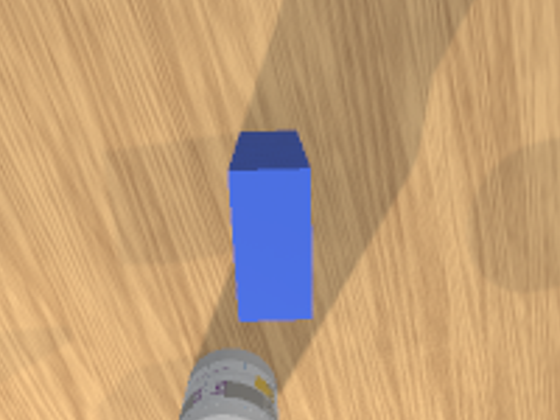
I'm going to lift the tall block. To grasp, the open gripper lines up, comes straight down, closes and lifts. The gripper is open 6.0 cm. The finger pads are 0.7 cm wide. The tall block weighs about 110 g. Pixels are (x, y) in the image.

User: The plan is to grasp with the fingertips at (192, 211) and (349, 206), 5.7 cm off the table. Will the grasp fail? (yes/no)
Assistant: no
